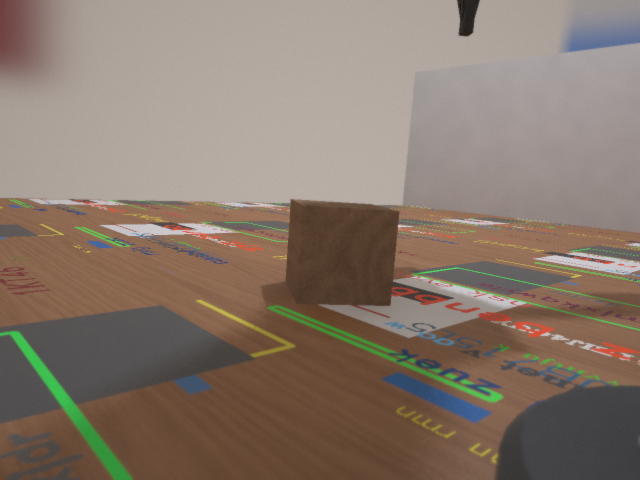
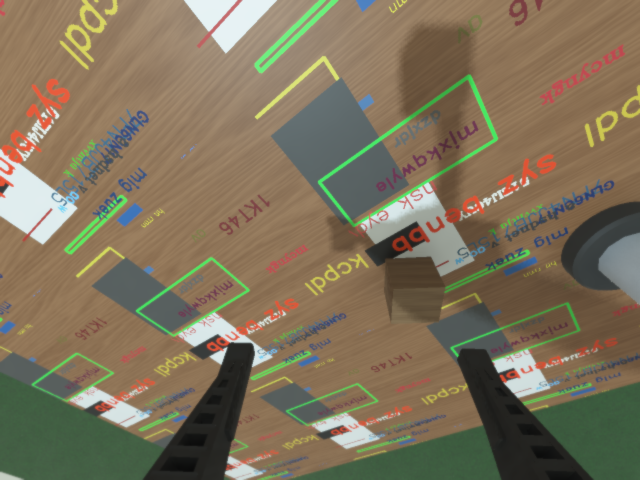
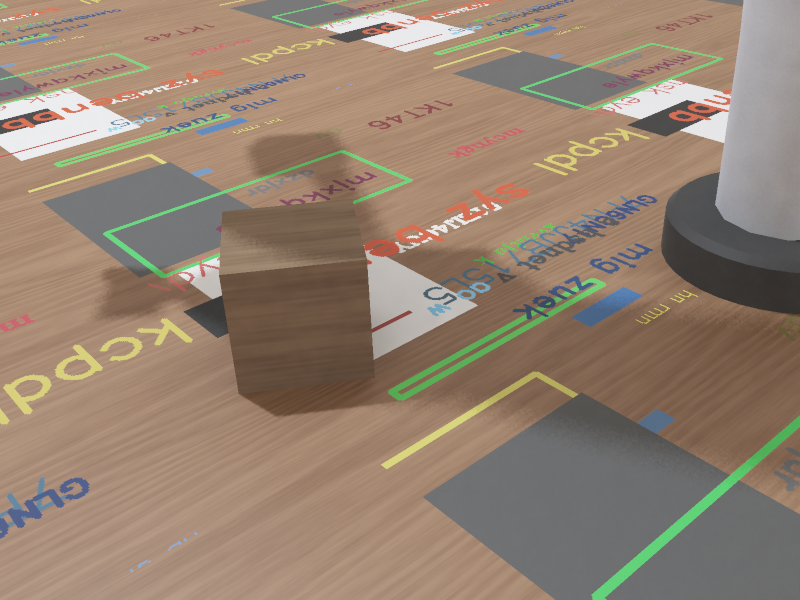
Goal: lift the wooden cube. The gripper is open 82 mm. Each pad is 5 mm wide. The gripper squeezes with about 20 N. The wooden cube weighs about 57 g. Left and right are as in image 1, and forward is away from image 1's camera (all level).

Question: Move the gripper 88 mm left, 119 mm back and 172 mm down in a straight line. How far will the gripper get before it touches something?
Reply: About 184 mm
